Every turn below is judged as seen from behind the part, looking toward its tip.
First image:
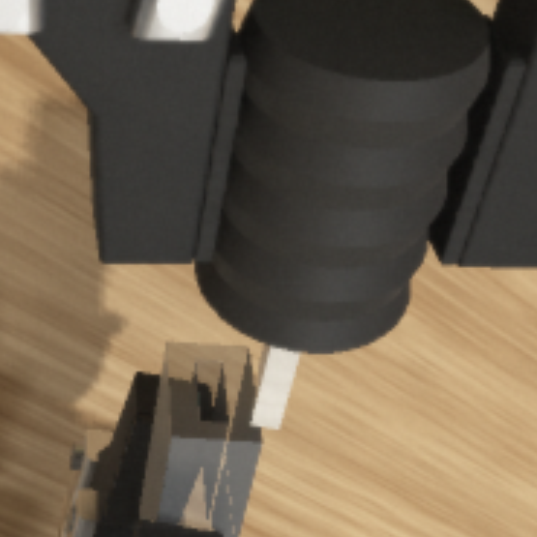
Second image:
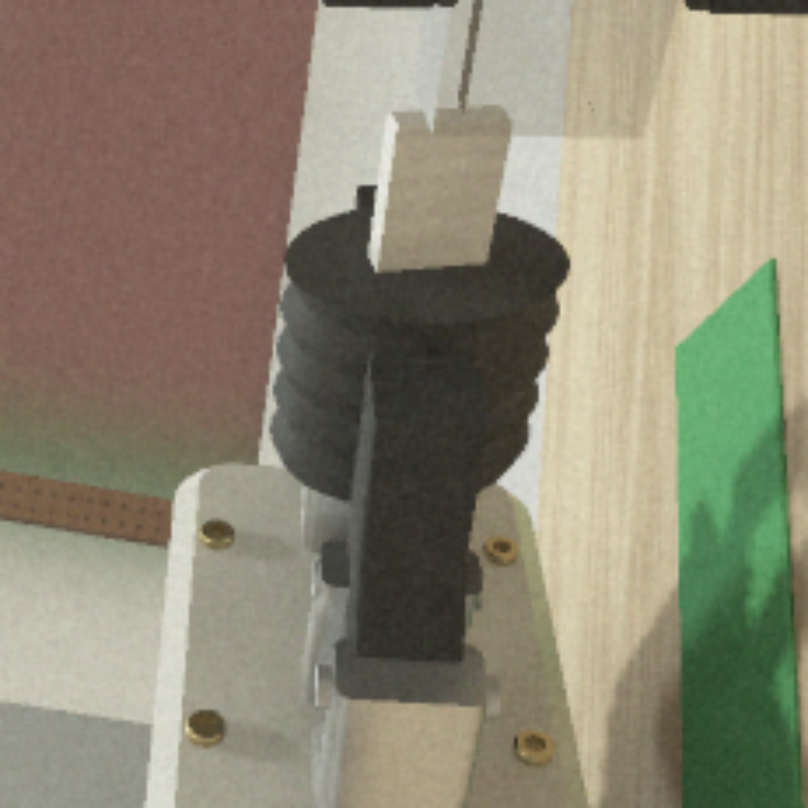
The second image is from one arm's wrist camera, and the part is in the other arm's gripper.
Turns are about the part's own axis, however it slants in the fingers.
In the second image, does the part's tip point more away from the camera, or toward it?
toward
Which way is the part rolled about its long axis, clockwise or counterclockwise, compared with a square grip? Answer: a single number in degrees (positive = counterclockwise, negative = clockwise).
-14
